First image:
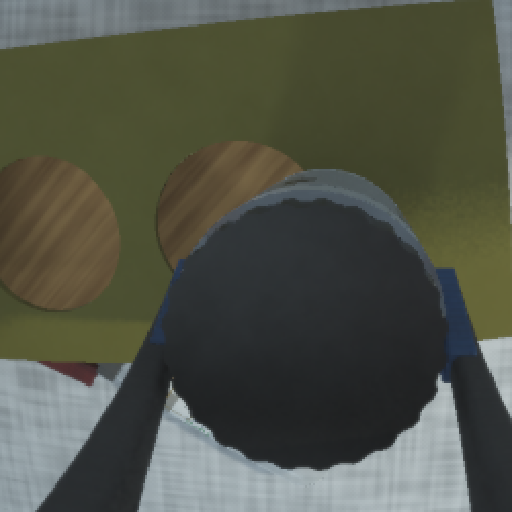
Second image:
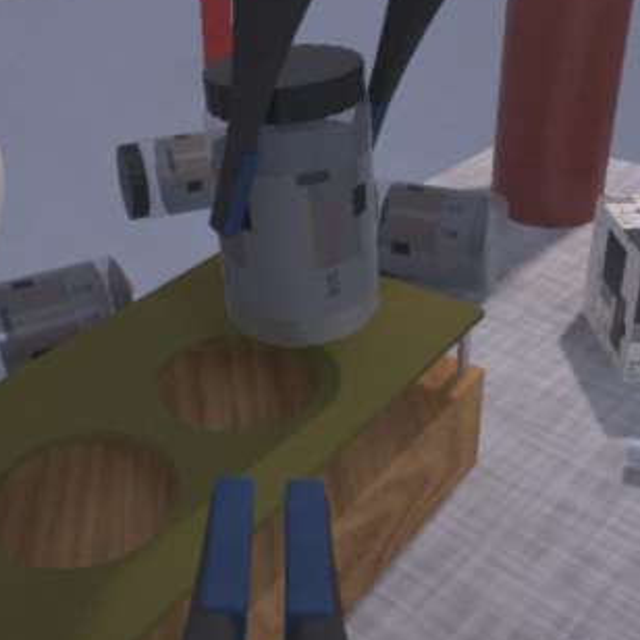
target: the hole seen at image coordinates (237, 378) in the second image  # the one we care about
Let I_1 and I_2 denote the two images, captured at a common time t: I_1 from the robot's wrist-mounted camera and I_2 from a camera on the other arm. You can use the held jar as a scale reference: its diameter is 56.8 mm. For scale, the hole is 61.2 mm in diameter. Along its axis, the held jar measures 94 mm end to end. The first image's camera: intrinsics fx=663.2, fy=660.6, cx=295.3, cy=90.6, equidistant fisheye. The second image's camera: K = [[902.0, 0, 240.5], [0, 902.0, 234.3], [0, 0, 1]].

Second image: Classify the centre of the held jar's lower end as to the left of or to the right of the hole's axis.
Right

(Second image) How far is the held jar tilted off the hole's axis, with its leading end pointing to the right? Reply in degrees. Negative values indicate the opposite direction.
3

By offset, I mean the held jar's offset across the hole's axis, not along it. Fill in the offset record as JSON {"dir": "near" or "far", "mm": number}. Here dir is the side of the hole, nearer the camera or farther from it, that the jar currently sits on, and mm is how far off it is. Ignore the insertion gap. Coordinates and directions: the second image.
{"dir": "far", "mm": 17.9}

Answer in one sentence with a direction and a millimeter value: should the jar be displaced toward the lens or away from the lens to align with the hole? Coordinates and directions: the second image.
It should be displaced 17.9 mm toward the lens.

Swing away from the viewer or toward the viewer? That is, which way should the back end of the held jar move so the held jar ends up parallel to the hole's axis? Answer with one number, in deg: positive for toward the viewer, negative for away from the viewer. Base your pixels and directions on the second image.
1

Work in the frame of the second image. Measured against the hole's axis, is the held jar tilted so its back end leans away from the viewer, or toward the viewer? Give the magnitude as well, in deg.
1° away
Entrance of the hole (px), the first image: (238, 226)
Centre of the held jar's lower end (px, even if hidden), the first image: (324, 255)
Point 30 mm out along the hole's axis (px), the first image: (224, 244)
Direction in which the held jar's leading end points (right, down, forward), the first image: [0.09, 0.06, 0.99]
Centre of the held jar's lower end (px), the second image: (303, 308)
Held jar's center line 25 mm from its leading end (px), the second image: (298, 249)
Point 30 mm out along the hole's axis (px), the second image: (233, 308)
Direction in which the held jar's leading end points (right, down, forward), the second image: [0.10, 0.90, 0.43]
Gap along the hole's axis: 18.2 mm
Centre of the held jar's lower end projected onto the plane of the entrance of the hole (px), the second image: (303, 348)
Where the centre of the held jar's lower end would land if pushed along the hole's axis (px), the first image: (325, 243)

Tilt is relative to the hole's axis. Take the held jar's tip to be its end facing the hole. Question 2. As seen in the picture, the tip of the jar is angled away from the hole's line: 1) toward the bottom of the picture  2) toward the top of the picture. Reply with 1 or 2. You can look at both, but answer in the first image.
1

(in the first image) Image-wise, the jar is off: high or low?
Low

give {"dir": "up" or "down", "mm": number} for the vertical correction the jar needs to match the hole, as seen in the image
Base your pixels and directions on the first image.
{"dir": "up", "mm": 5.6}
